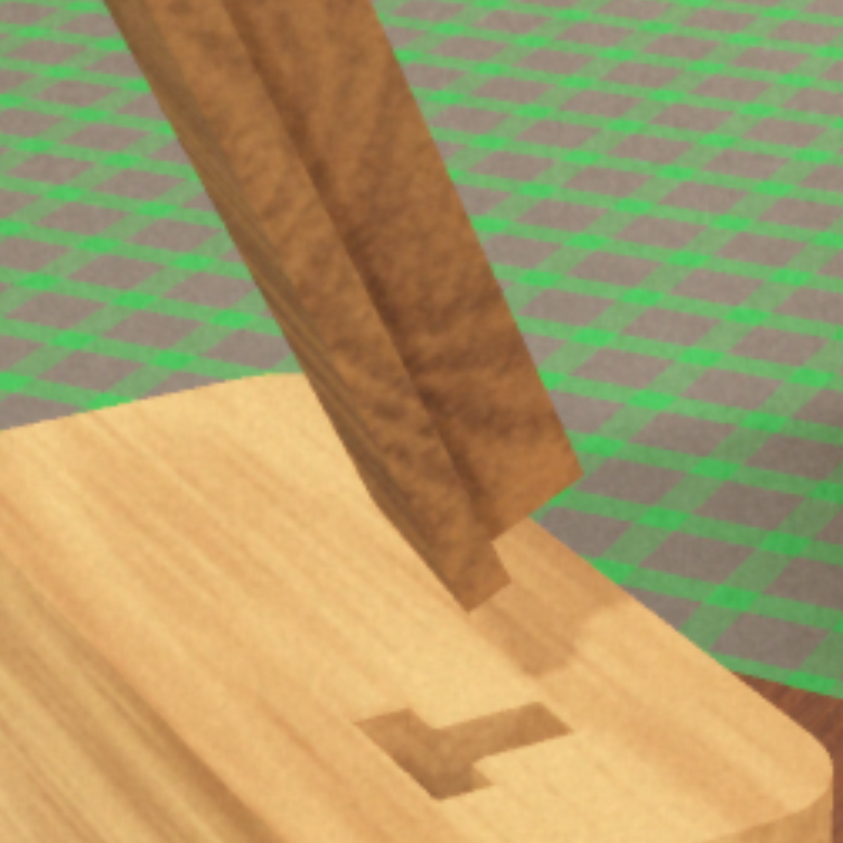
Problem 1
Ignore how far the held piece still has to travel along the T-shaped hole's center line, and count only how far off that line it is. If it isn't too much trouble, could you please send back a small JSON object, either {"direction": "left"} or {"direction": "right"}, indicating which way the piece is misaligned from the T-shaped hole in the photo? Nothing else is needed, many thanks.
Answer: {"direction": "right"}

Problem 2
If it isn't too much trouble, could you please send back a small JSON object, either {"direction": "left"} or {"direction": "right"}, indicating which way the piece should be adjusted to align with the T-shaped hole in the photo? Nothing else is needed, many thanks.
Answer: {"direction": "left"}

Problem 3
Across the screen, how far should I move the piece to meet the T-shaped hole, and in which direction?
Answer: 1 mm to the left

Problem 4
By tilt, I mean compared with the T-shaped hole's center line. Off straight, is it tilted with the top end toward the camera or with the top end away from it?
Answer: Top toward

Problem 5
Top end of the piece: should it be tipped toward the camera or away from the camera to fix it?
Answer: away

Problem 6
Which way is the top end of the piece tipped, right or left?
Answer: It's tipped left.

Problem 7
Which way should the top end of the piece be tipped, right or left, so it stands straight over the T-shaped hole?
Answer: It should be tipped right.
